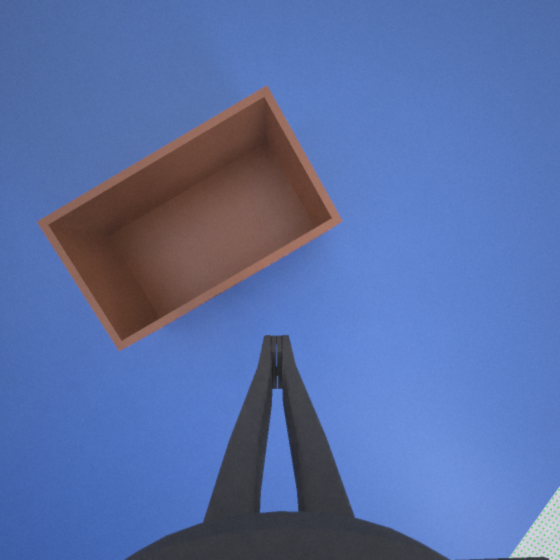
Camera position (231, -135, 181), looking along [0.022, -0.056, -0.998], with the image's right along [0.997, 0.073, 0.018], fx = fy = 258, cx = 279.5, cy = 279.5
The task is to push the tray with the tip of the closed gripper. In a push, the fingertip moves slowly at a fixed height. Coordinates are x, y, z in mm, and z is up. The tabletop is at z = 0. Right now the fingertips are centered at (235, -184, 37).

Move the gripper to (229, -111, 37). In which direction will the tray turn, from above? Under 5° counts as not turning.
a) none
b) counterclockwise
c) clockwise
b

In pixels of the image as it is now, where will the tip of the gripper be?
(274, 222)

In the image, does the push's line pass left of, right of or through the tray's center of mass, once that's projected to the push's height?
Right of it
